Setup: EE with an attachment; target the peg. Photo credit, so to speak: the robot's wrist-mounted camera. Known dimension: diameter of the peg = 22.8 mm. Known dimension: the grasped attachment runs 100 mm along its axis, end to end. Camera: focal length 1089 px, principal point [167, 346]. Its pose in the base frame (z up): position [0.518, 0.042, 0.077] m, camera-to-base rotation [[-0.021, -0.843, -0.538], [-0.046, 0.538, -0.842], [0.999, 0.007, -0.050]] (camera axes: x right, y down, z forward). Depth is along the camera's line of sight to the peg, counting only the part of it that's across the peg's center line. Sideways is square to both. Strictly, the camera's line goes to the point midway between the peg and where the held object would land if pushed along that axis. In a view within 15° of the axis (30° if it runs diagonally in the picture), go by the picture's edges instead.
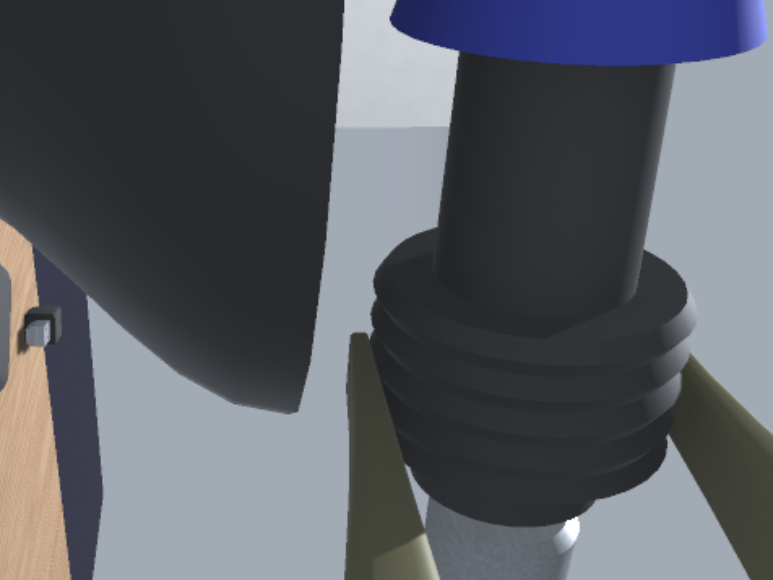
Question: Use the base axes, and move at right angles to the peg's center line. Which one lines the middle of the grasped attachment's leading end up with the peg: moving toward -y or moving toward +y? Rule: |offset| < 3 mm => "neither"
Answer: neither

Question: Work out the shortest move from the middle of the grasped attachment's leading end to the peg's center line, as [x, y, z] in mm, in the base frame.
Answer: [0.0, -0.7, 1.4]

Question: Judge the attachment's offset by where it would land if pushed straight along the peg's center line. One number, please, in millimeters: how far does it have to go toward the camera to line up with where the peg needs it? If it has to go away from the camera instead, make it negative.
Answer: -1.1 mm

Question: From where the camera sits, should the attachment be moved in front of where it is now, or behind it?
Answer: behind

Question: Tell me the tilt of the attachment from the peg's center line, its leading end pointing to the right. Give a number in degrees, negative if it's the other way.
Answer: 2

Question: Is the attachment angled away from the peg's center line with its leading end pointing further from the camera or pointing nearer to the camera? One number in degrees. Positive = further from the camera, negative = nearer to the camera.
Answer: -4

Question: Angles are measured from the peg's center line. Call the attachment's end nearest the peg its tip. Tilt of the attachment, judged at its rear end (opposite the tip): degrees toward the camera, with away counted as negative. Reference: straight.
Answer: -4°

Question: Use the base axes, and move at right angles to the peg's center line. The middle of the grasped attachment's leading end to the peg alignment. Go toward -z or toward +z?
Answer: +z

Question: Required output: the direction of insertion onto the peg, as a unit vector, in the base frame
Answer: [-1.00, 0.00, 0.00]

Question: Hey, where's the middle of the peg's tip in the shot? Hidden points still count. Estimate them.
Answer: [504, 503]

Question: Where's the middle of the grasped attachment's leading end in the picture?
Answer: [502, 472]

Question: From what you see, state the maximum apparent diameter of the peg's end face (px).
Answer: 127 px

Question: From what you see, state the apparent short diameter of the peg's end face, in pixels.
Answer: 76 px

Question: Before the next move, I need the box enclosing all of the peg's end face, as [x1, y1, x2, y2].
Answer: [442, 465, 566, 544]

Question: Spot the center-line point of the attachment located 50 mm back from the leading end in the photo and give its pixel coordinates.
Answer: [550, 154]

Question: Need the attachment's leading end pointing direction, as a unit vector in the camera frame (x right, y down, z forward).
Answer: [0.02, 0.88, 0.47]

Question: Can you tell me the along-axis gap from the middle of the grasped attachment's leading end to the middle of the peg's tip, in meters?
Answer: 0.0068 m

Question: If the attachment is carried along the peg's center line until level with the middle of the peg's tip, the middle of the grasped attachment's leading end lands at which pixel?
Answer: [496, 506]
